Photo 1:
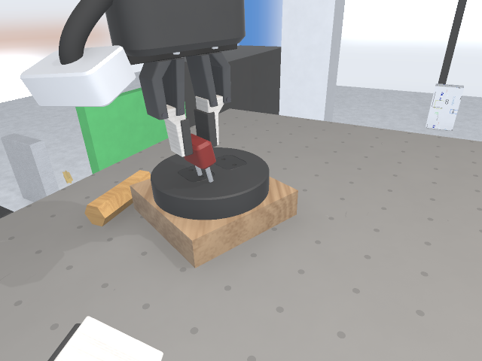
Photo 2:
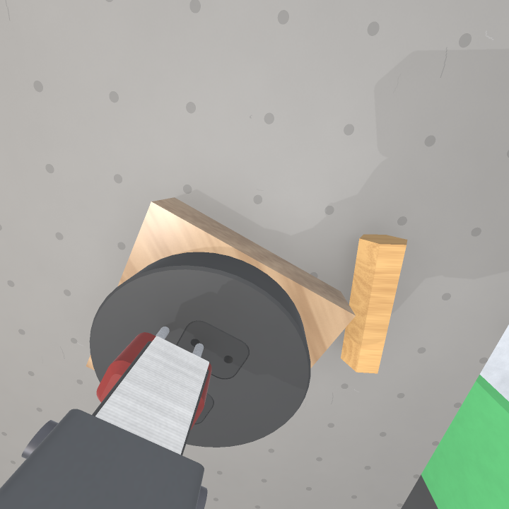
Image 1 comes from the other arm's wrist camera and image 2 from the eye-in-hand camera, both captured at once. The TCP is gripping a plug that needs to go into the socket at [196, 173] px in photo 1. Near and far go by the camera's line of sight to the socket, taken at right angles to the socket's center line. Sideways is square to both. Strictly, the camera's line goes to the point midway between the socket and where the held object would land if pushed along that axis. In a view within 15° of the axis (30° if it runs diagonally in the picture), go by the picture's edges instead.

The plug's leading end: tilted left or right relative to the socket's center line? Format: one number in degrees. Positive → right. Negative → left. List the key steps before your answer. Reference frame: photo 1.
Leading end at (205, 178)
30 mm back along its center line: (197, 151)
If it were straight, that would be at (203, 148)
The difference has a component of 6.1 px left
At about 1.1 px/mm, that's 6.1 / 1.1 = 5.5 mm
Its rear end leans asin(5.5 / 30) = 11° that way, so its leading end points right
=> 11

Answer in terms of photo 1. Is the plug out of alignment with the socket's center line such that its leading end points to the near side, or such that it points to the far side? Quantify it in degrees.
Far side, 5°

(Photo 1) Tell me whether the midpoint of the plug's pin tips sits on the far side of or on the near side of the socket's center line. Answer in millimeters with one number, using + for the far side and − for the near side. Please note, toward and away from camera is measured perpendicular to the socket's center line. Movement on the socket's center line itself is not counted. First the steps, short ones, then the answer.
Photo 1: leading end at (205, 178), socket at (196, 173)
Photo 2: leading end at (182, 338), socket at (212, 351)
Let g be the gap along the axis, d the offset away from photo 1's camera, and s the offset to the right in photo 1
s ≈ 8.8 mm
In photo 1 it looks -5.4 mm out along the axis: 0.9 g + 0.44 d - 0.01 s = -5.4
In photo 2 it looks -16.0 mm across the axis (right is positive): 0.75 d - 0.66 s = -16.0
Solving: g = 0.7 mm, d = -13.6 mm
=> -13.6

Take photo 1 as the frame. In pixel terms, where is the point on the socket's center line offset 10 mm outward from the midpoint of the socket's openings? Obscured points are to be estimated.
(195, 164)

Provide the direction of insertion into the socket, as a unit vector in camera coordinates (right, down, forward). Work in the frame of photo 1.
[0.02, 0.89, 0.46]

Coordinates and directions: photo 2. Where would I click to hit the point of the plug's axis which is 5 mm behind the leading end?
(179, 343)

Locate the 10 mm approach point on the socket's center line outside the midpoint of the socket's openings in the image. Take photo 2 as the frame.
(206, 366)

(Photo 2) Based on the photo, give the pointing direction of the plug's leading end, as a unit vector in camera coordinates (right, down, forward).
[-0.05, -0.15, 0.99]

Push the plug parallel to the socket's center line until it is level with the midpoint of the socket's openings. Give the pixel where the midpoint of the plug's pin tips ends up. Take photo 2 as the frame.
(183, 337)

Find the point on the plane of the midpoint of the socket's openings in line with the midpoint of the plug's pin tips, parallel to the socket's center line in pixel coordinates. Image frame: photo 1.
(205, 178)
